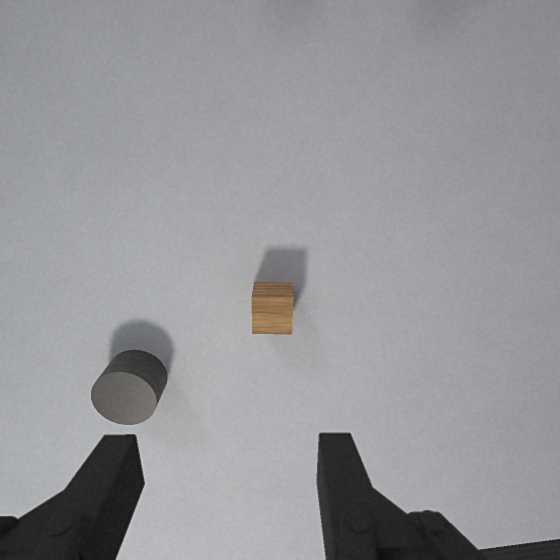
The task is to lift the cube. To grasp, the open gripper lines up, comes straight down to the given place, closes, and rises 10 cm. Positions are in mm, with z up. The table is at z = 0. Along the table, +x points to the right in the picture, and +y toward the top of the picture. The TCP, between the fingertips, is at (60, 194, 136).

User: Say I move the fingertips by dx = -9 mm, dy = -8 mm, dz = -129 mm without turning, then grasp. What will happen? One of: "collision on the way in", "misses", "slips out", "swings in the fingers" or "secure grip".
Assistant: collision on the way in

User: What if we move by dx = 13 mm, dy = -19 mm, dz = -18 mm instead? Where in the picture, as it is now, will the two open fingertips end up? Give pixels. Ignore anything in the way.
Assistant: (203, 458) and (347, 457)

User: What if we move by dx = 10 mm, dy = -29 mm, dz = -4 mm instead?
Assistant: (187, 516) and (342, 514)

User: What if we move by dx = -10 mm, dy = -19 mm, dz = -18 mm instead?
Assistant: (138, 459) and (282, 457)

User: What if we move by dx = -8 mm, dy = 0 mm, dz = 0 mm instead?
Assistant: (114, 460) and (291, 459)

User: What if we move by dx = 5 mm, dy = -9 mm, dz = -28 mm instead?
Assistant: (184, 418) and (322, 417)

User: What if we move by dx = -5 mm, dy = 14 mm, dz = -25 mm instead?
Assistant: (147, 368) and (297, 367)

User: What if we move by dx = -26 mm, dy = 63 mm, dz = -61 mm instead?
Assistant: (104, 205) and (238, 204)
